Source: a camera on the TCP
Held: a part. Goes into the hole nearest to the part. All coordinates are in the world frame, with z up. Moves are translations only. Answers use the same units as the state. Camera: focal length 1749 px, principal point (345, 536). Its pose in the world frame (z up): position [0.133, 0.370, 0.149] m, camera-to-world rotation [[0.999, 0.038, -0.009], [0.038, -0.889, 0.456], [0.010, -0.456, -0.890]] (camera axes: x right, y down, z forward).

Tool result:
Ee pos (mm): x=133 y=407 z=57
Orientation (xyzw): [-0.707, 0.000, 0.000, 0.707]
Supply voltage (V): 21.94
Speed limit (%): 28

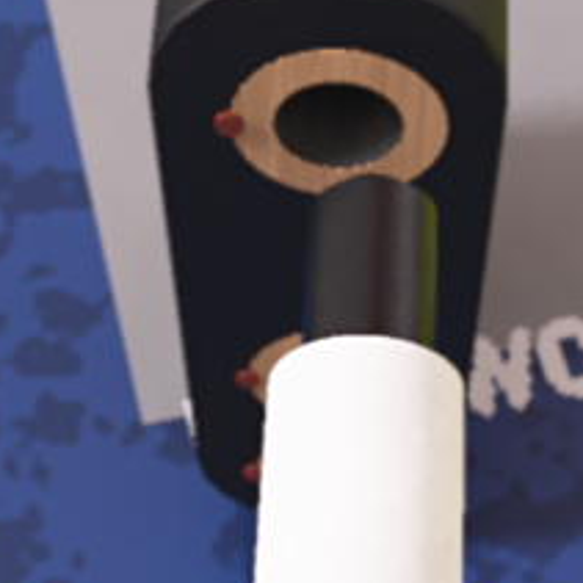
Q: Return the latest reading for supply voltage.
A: 21.94 V
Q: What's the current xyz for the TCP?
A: x=133 y=407 z=57
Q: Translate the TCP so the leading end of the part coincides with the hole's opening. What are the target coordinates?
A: x=130 y=414 z=55
